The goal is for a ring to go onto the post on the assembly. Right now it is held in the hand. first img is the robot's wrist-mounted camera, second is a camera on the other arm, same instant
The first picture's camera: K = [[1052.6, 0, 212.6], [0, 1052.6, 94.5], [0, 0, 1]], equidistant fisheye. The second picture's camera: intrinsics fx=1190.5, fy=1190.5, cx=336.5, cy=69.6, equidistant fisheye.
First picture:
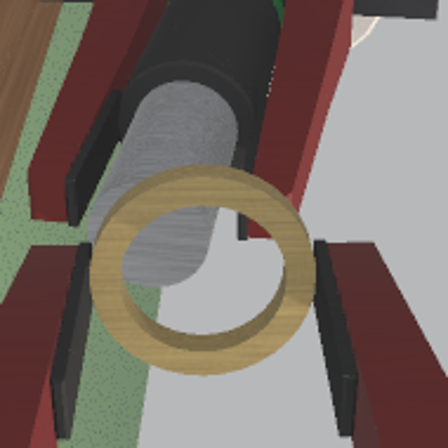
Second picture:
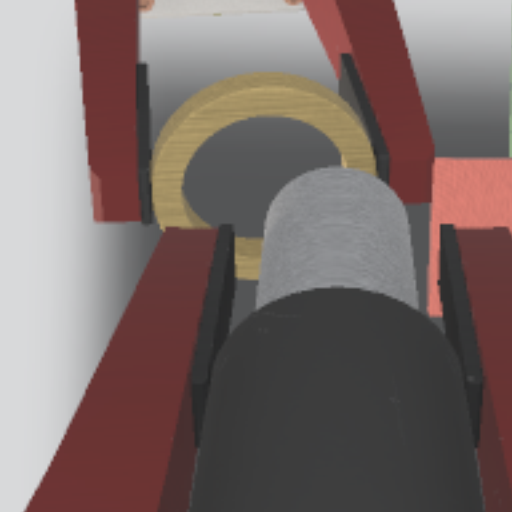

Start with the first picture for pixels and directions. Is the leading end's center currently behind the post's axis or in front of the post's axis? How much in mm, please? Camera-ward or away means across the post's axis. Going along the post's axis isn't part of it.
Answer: 4 mm in front
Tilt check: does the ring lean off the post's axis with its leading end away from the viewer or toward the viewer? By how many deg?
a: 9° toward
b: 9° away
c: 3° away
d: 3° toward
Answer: b
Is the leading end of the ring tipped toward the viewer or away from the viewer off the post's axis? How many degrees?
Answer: 9° away
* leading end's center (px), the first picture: (202, 265)
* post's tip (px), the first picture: (147, 236)
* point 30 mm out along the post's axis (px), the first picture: (103, 360)
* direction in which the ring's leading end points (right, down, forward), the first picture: [-0.02, -0.32, 0.95]
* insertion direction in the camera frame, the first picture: [0.14, -0.42, 0.90]
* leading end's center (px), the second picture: (265, 189)
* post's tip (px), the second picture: (337, 232)
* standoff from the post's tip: 9 mm
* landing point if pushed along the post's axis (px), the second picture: (261, 219)
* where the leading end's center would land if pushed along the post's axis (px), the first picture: (211, 231)
